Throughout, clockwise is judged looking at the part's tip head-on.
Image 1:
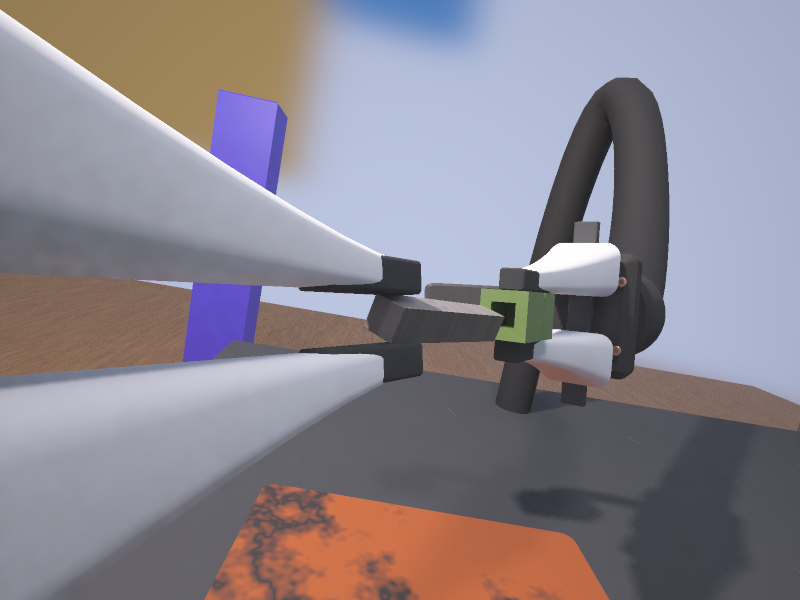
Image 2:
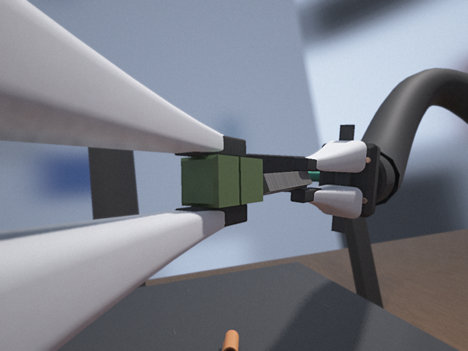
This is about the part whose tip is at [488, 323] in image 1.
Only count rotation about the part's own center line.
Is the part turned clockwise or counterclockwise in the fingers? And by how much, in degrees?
Counterclockwise, 26°
